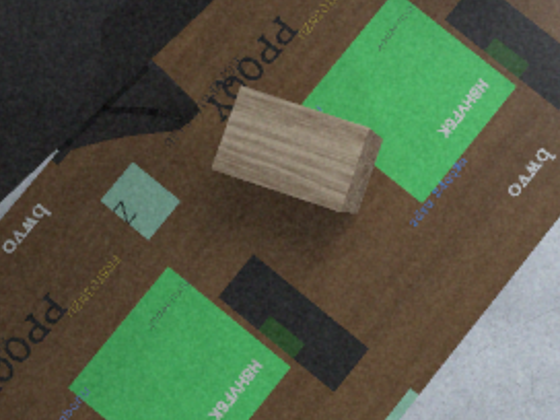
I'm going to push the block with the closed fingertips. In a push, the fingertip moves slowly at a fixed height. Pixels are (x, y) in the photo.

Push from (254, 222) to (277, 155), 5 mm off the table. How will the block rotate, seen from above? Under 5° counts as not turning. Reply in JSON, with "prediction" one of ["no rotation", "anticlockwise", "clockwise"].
{"prediction": "clockwise"}
